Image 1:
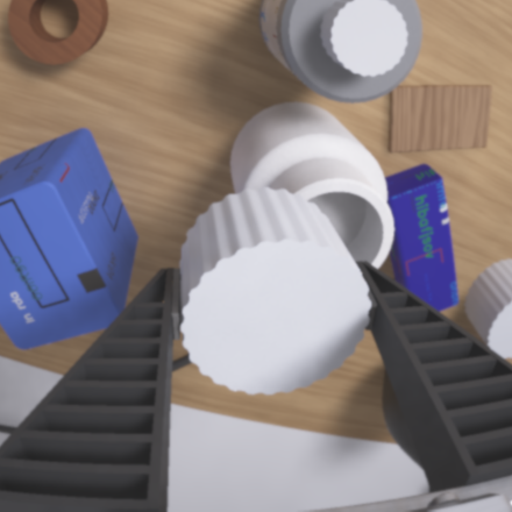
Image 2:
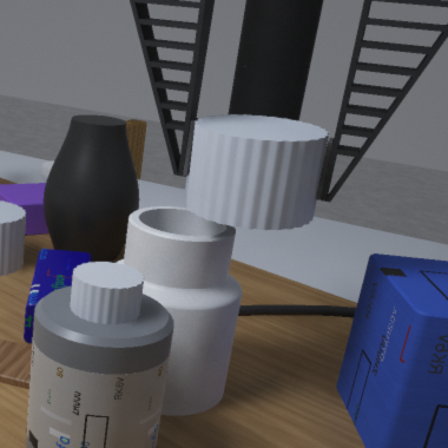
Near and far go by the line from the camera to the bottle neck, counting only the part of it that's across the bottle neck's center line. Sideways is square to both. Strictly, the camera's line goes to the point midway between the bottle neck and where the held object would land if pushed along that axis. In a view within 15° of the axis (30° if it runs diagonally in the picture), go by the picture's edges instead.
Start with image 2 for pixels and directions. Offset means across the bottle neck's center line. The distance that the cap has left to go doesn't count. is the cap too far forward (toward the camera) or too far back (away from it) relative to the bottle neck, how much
too far forward, 3.3 mm
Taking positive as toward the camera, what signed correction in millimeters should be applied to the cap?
-3.3 mm
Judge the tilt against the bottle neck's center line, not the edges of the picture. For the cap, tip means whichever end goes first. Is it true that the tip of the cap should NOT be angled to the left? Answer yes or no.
no
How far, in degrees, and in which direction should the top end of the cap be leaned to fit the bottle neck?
2° to the right
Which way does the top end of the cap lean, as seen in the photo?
Left
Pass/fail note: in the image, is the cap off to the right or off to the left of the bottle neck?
Off to the right
